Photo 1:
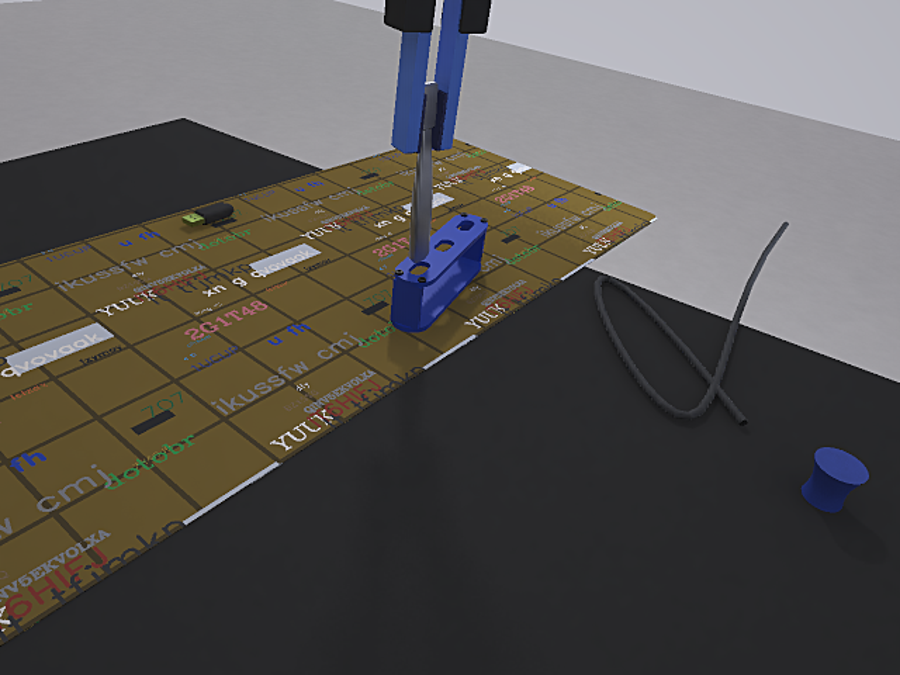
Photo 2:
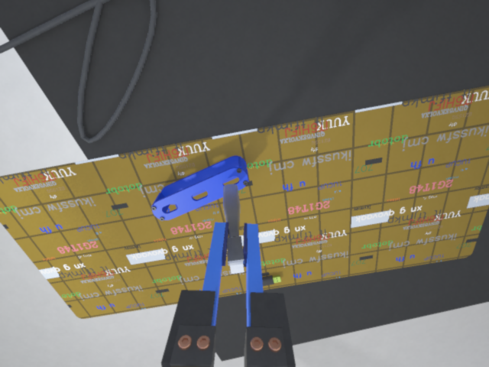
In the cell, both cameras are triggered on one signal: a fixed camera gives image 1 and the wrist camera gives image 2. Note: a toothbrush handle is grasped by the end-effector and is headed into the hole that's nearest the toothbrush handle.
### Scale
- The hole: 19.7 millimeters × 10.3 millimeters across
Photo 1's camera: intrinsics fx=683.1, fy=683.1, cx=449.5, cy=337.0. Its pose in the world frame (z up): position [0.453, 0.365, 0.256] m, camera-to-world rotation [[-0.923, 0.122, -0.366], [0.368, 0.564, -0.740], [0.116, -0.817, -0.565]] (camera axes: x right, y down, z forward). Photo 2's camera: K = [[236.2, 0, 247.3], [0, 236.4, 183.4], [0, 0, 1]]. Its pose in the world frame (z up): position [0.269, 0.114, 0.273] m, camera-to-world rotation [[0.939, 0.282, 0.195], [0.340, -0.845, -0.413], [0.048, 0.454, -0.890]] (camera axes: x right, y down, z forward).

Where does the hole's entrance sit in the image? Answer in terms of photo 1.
(419, 268)
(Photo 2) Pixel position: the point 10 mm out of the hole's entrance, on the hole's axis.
(230, 186)
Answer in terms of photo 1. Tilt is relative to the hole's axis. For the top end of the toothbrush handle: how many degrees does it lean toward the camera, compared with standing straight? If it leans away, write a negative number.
+2.1°
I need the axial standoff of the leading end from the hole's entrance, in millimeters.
4.4
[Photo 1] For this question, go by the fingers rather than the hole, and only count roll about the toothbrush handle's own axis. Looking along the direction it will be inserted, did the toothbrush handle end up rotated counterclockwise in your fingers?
Yes
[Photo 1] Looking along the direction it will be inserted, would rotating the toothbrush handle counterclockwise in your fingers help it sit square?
No
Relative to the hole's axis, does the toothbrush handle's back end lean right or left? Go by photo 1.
Left
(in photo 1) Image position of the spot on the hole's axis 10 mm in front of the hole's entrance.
(420, 254)
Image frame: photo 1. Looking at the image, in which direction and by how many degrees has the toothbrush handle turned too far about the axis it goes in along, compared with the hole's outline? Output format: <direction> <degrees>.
clockwise 19.9
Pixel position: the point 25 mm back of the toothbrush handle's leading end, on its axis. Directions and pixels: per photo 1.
(420, 225)
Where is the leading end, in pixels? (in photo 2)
(230, 185)
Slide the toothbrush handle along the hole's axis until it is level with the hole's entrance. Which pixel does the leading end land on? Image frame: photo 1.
(418, 266)
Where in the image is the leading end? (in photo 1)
(418, 260)
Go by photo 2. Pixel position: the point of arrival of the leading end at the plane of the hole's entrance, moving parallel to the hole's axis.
(230, 184)
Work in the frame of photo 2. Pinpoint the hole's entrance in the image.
(230, 181)
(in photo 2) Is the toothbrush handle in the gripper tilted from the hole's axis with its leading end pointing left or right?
Left
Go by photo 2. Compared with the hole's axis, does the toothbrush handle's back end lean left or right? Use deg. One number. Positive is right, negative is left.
3.0
